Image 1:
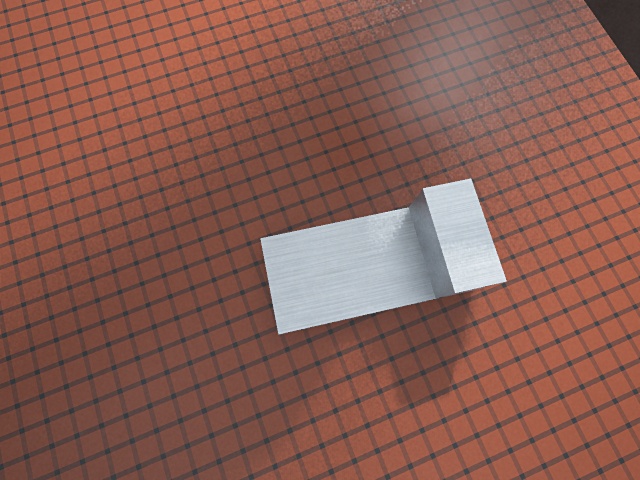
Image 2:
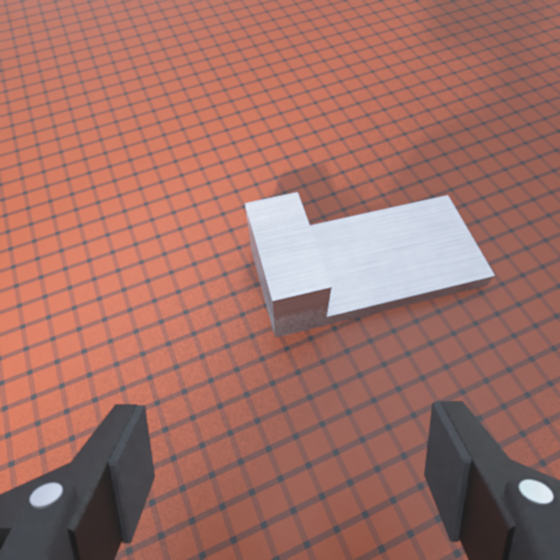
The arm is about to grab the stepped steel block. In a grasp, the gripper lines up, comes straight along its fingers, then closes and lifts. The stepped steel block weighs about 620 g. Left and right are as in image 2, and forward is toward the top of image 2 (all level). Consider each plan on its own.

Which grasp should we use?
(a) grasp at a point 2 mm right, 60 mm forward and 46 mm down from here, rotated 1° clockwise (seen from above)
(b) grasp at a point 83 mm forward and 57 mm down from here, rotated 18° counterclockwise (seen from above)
(b)
